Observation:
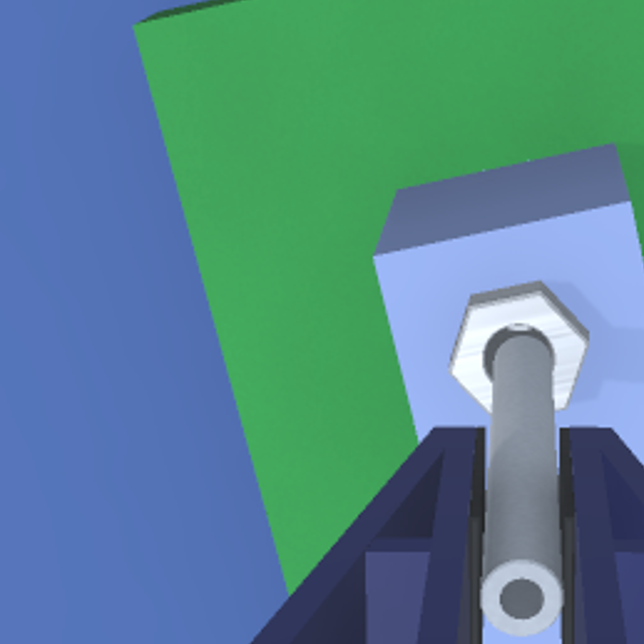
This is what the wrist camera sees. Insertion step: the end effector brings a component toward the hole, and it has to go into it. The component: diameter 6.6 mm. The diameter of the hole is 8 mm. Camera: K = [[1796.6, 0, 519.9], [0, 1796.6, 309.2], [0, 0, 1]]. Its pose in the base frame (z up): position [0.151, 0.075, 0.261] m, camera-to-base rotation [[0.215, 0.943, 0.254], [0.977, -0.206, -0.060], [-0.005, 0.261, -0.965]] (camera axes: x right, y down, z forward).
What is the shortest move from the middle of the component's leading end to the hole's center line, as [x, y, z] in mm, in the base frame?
[-0.1, -0.5, 0.0]
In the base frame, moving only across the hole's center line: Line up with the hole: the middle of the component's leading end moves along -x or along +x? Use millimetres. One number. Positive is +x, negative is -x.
0
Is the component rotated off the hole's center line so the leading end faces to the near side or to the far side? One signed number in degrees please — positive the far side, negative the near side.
0
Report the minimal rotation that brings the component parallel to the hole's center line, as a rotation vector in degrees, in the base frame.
[0, 0, 0]
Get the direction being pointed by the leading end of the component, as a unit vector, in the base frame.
[0.00, 0.00, -1.00]
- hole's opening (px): (518, 359)
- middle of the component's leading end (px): (523, 363)
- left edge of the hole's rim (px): (484, 358)
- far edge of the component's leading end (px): (522, 391)
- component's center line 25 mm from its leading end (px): (522, 436)
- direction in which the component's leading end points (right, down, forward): [0.00, -0.26, 0.96]
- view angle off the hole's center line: 17°
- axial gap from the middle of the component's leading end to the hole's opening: 2 mm
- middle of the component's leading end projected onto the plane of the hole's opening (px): (523, 359)
